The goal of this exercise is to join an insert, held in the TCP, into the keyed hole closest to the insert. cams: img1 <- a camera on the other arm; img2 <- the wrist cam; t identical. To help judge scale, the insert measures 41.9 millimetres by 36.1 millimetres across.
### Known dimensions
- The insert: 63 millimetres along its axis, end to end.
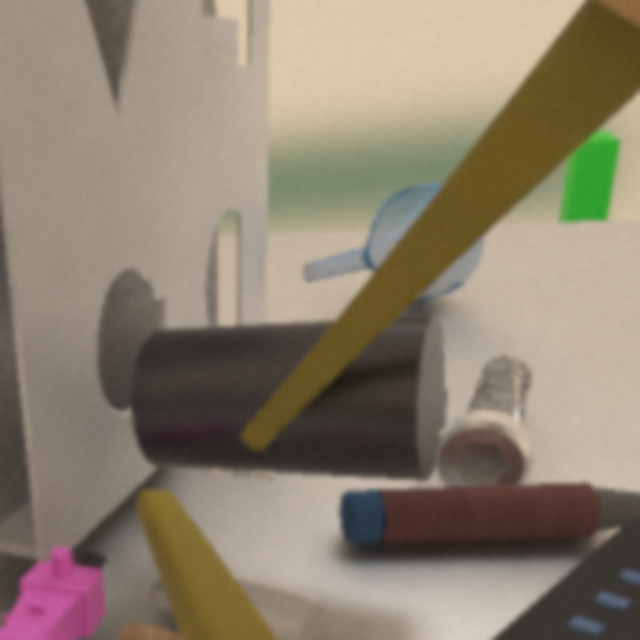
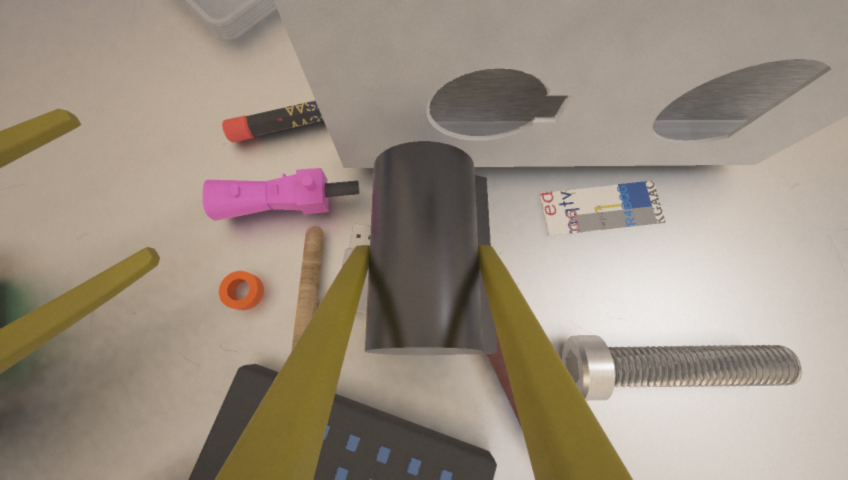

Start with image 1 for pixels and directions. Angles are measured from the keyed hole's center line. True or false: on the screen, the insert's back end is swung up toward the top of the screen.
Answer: True

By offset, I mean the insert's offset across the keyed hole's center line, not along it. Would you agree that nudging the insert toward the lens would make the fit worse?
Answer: Yes

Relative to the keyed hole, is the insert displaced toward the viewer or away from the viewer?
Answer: Toward the viewer

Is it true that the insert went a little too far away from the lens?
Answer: No

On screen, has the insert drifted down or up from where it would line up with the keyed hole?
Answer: Down

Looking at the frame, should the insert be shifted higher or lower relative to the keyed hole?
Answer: Higher

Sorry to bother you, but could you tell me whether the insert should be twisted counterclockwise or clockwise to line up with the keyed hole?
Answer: Counterclockwise

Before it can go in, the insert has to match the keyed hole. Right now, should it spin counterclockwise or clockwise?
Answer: counterclockwise

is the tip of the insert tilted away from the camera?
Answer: yes

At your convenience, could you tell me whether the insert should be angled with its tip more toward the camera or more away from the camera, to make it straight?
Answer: Toward

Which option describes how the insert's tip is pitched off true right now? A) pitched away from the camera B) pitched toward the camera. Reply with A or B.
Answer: A
